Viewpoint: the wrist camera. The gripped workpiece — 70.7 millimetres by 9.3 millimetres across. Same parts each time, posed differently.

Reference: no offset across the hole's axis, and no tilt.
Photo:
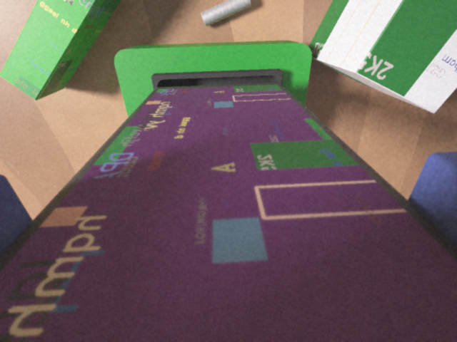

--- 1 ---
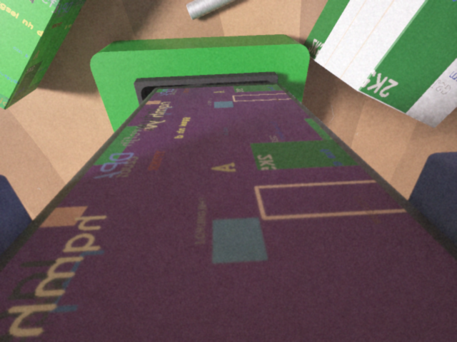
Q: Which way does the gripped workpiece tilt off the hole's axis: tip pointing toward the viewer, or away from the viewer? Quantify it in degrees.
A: 7 degrees away

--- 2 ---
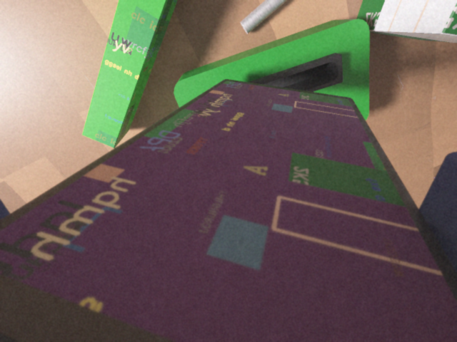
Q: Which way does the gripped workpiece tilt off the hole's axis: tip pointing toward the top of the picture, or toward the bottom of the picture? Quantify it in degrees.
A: 0 degrees

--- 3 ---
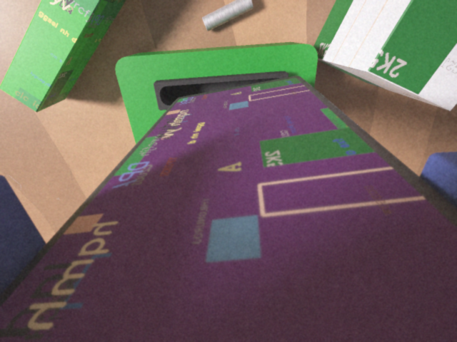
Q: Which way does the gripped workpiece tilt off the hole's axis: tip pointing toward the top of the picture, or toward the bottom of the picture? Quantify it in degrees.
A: 1 degree up
